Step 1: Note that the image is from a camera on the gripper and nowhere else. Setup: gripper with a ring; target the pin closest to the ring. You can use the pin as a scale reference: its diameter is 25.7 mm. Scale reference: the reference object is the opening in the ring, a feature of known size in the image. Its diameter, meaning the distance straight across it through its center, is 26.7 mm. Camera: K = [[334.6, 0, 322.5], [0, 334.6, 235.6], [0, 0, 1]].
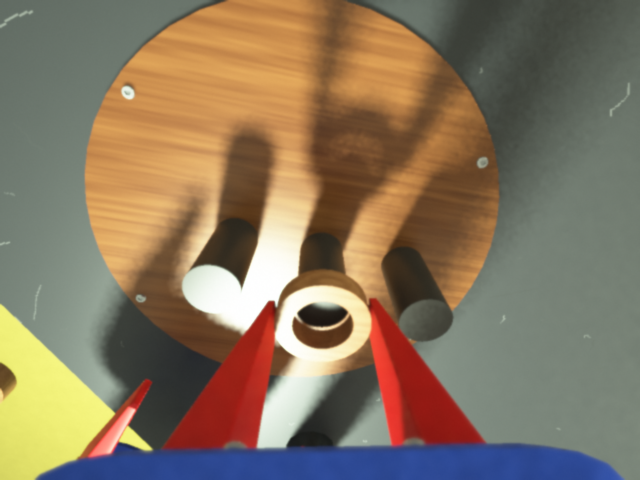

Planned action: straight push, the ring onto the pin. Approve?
Yes. It's lined up and straight, so guide it straight on.
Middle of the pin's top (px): (322, 306)
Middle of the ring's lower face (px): (322, 307)
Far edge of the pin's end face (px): (322, 327)
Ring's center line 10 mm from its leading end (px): (322, 322)
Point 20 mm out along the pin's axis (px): (322, 337)
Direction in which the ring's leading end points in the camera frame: [-0.02, -0.45, 0.89]
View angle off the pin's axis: 38.5 degrees
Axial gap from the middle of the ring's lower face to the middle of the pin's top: 1.0 mm
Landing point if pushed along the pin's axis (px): (322, 306)
